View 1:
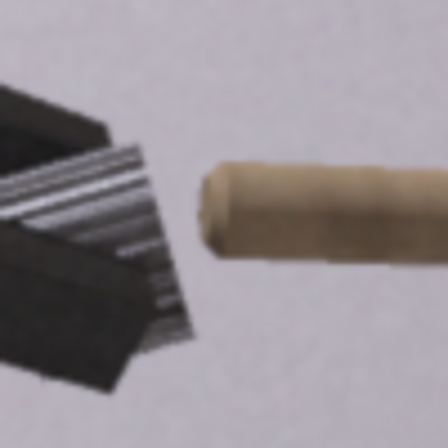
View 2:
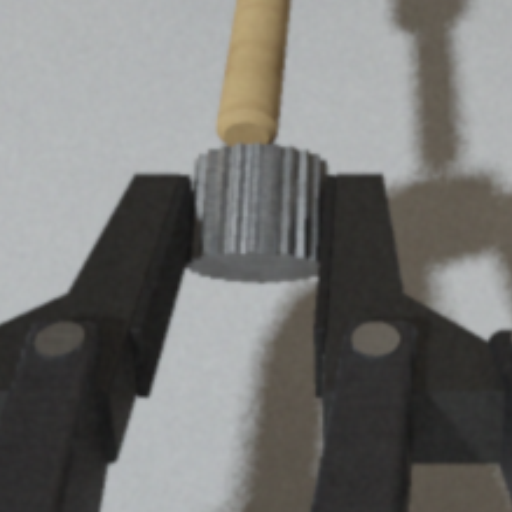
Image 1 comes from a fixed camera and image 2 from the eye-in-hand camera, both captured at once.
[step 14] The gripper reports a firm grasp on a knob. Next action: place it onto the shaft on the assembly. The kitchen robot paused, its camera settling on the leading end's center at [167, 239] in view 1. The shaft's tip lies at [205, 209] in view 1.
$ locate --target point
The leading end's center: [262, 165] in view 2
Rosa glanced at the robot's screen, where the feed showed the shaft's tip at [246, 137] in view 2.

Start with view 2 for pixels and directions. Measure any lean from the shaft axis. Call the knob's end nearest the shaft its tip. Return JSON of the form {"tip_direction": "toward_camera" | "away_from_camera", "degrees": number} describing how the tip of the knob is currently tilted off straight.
{"tip_direction": "toward_camera", "degrees": 21}
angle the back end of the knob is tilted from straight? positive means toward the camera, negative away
-21°
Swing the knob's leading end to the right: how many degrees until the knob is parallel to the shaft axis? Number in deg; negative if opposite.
3
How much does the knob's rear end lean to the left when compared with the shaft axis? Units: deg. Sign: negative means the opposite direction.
-3
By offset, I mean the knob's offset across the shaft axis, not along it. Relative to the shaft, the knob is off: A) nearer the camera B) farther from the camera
B
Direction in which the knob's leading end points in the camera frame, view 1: [0.95, -0.28, -0.15]
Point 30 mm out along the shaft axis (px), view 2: [219, 344]
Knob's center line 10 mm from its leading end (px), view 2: [258, 241]
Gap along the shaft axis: 0.33 cm
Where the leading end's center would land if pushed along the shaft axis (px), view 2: [264, 146]
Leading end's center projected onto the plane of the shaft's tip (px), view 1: [206, 240]
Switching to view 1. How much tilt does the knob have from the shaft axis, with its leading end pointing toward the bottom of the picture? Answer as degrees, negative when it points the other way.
-18
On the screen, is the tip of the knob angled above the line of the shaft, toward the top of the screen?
Yes
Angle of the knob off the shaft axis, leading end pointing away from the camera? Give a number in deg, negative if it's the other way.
-11
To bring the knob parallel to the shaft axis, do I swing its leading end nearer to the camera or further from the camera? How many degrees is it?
11° further
